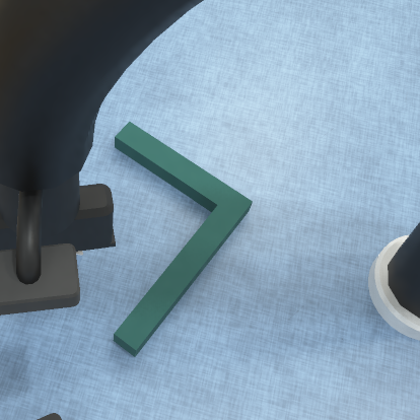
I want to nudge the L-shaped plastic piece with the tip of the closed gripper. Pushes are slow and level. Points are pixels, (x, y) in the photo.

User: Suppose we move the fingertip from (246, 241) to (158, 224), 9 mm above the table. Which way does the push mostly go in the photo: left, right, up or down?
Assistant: left

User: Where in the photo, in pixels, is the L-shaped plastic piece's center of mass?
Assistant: (179, 225)

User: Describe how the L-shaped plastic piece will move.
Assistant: It slides along with almost no turn.
